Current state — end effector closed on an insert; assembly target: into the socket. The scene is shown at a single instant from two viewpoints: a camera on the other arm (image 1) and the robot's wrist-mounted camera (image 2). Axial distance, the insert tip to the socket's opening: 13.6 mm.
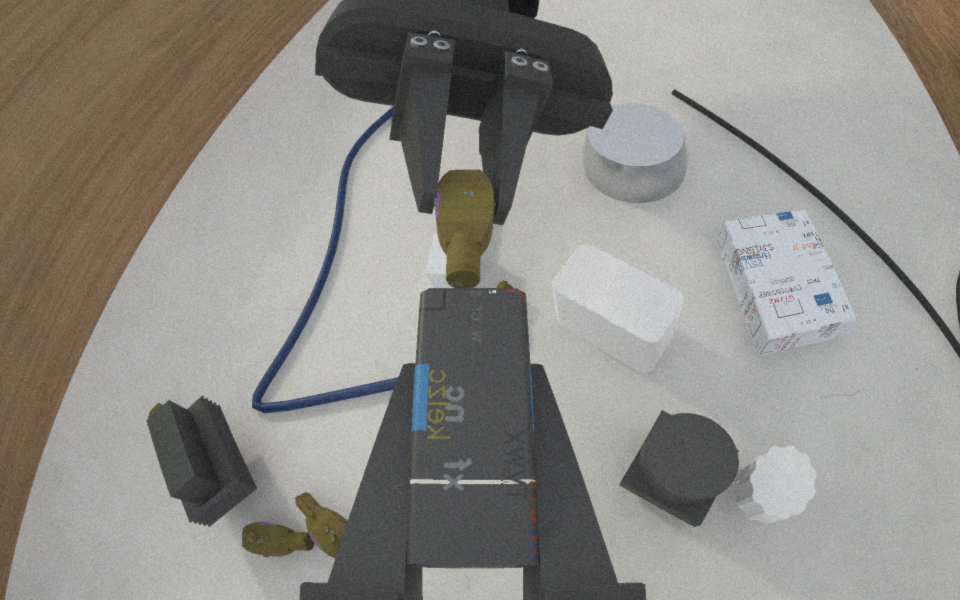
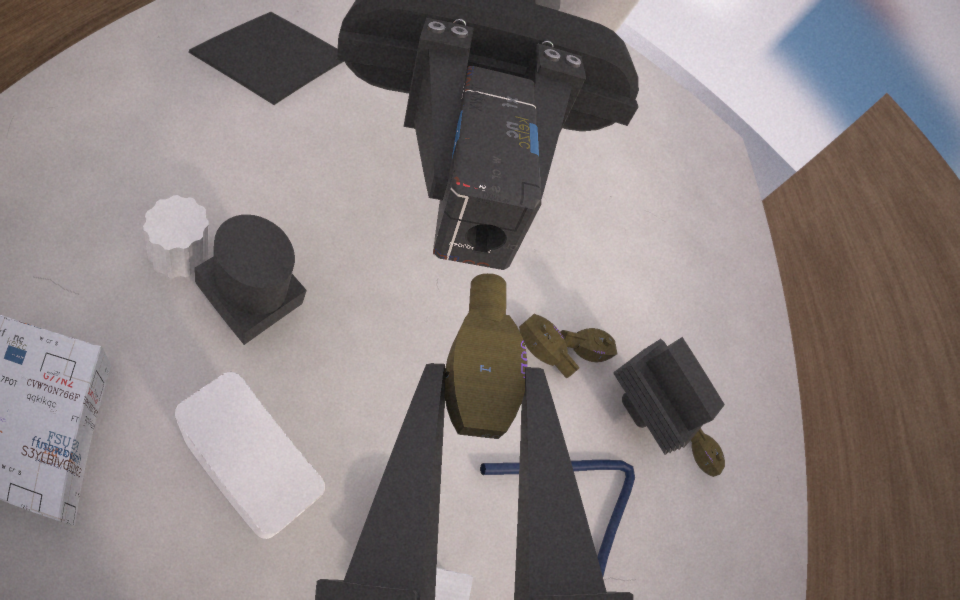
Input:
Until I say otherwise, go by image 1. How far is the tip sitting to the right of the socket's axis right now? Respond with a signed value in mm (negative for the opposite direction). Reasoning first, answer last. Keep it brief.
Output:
Tip at (463, 280), socket at (469, 321)
Gap along the axis ≈ 13.6 mm
Pushed straight in, it lands at (462, 324)
Its miss has a component of 6.6 px left
Scale that way ≈ 3.98 px/mm
Offset = 6.6 / 3.98 = 1.7 mm
=> -1.7
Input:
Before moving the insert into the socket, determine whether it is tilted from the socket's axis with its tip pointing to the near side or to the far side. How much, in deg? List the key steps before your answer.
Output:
Tip at (463, 280)
30 mm back along its center line: (464, 199)
If it were straight, that would be at (464, 199)
The difference has a component of 0.1 px to the near side
At about 2.28 px/mm, that's 0.1 / 2.28 = 0.0 mm
Its back end leans asin(0.0 / 30) = 0° that way
=> 0°
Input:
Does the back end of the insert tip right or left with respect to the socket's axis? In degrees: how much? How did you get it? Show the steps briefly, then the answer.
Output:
Tip at (463, 280)
30 mm back along its center line: (464, 199)
If it were straight, that would be at (464, 199)
The difference has a component of 0.0 px right
At about 3.27 px/mm, that's 0.0 / 3.27 = 0.0 mm
Its back end leans asin(0.0 / 30) = 0° that way
=> 0°
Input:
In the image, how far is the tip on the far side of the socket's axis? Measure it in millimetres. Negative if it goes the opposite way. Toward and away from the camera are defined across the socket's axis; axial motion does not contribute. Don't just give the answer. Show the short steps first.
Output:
Image 1: tip at (463, 280), socket at (469, 321)
Image 2: tip at (488, 283), socket at (485, 237)
Let g be the gap along the axis, d the offset away from image 1's camera, and s the offset to the right in image 1
s ≈ -1.7 mm
In image 1 it looks 11.0 mm out along the axis: 0.86 g - 0.5 d = 11.0
In image 2 it looks 11.7 mm out along the axis: 0.77 g + 0.62 d - 0.13 s = 11.7
Solving: g = 13.7 mm, d = 1.5 mm
=> 1.5
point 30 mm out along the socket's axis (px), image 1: (469, 230)
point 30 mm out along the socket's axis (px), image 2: (481, 334)
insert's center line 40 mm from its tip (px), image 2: (481, 432)
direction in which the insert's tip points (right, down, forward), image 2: [0.05, -0.85, 0.53]
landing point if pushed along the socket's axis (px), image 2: (490, 242)
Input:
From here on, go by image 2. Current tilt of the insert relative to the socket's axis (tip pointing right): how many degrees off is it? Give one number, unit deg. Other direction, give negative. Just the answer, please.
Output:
0
